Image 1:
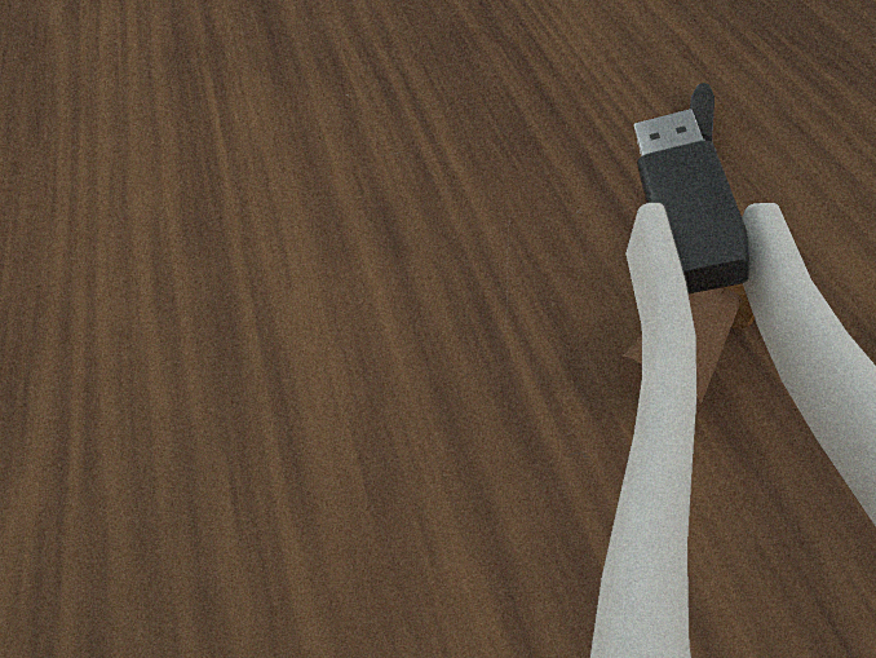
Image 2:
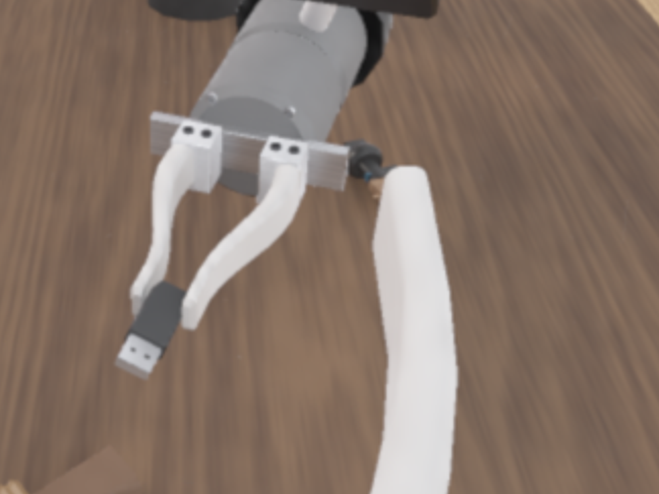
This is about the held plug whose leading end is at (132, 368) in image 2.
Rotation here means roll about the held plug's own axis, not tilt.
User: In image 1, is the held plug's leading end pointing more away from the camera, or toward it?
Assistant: away

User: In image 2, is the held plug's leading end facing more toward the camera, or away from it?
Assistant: toward

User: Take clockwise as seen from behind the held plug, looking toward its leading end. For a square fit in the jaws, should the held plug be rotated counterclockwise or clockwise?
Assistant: clockwise
